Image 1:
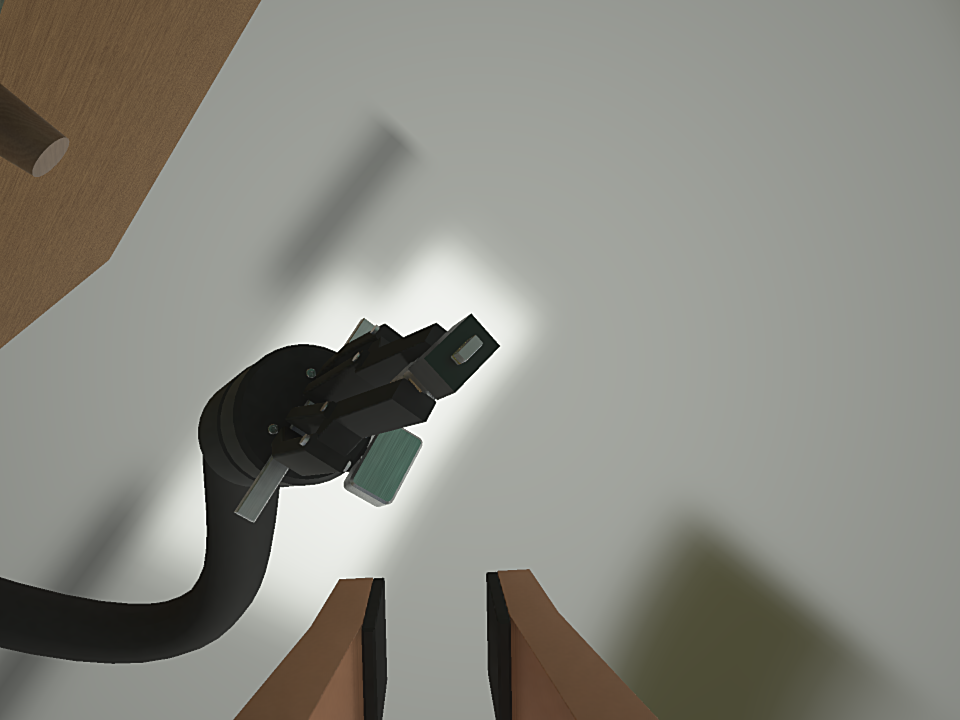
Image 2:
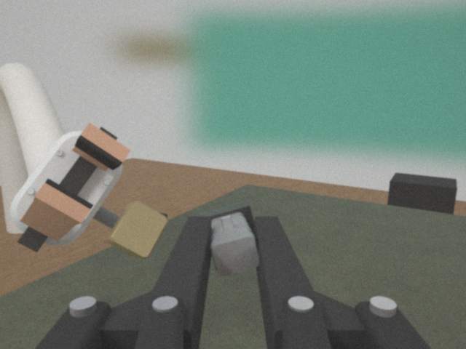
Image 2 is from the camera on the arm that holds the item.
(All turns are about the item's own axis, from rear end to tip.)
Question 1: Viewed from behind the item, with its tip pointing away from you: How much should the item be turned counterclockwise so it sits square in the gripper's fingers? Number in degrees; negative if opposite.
-14.8
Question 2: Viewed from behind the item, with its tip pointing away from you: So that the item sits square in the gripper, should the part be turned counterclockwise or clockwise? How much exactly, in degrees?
Clockwise, 14.8 degrees
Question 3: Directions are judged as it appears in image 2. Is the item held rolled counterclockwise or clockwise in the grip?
Counterclockwise
